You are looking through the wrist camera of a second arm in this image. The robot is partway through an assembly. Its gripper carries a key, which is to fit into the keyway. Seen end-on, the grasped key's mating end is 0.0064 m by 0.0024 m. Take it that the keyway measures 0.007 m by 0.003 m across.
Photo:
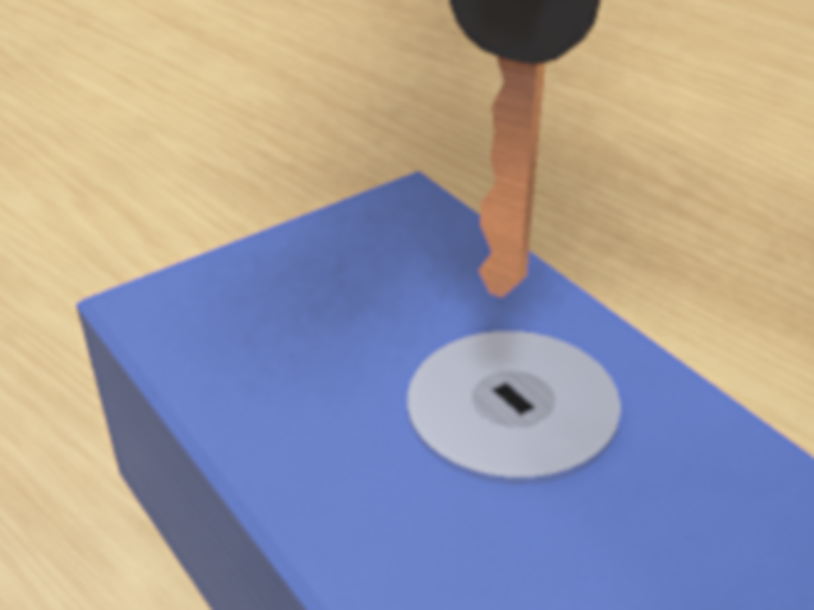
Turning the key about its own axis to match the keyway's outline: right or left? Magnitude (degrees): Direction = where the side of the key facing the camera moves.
left, 24 degrees
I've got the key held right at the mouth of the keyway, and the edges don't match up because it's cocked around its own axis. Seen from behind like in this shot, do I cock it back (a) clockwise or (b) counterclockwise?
a
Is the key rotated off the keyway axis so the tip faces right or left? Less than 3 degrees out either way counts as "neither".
neither
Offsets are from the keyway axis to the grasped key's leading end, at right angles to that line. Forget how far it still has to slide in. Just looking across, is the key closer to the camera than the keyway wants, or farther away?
closer
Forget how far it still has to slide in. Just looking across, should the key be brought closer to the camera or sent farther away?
farther away
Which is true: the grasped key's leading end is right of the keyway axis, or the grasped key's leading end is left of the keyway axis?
left
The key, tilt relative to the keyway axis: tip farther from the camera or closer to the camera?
closer
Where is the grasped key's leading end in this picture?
(499, 291)
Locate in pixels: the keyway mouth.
(513, 398)
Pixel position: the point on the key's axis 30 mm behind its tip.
(515, 81)
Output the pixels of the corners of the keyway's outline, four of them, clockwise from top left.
(490, 389), (506, 381), (536, 407), (520, 416)
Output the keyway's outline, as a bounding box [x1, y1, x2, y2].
[490, 381, 536, 416]
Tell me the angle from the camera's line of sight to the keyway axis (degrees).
47 degrees
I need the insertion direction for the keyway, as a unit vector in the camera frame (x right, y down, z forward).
[0.02, 0.79, 0.62]
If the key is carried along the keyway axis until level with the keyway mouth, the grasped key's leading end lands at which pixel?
(495, 403)
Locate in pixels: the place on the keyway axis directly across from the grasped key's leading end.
(519, 286)
